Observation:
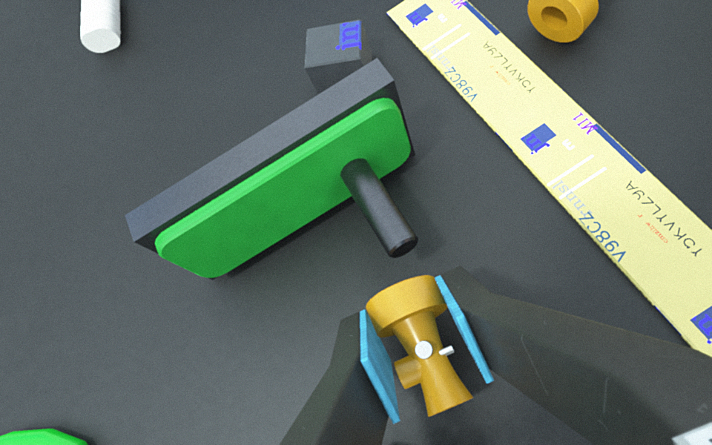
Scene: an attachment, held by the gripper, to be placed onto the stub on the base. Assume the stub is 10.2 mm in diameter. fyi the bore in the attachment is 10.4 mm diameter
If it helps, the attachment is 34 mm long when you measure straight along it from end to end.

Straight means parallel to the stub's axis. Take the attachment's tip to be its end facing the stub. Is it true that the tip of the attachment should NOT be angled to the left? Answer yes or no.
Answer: no

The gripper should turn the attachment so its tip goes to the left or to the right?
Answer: So the tip goes to the left.

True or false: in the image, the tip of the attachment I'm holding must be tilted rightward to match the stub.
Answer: False

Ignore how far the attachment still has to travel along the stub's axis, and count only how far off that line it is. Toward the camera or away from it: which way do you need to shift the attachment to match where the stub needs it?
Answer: Toward

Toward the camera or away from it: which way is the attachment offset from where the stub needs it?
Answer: Away

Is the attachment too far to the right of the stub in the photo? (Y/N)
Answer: N
